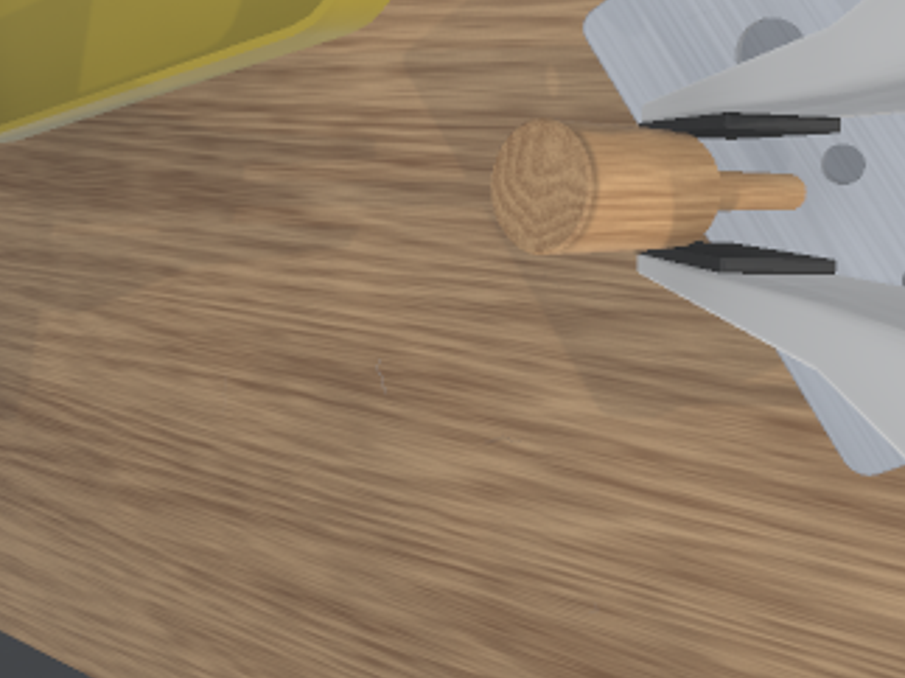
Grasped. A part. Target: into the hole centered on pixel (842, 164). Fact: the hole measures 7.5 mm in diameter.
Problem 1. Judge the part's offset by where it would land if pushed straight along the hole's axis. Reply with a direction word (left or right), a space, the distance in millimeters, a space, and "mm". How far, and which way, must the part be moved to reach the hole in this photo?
right 9 mm

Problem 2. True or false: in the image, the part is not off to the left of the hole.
False

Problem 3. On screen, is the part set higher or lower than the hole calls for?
lower

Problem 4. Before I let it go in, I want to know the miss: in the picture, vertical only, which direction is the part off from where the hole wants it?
Down

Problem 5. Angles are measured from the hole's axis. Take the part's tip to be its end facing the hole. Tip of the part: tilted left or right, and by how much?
Right by 17°

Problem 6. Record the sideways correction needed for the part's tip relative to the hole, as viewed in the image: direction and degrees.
Left, 17°

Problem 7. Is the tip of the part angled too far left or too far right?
Too far right

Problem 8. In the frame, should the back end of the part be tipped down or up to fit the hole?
down

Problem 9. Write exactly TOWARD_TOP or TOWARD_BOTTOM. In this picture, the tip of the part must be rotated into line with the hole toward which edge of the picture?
TOWARD_TOP

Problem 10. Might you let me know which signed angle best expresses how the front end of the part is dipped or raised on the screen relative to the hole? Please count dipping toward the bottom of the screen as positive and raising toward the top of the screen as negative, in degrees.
+8°
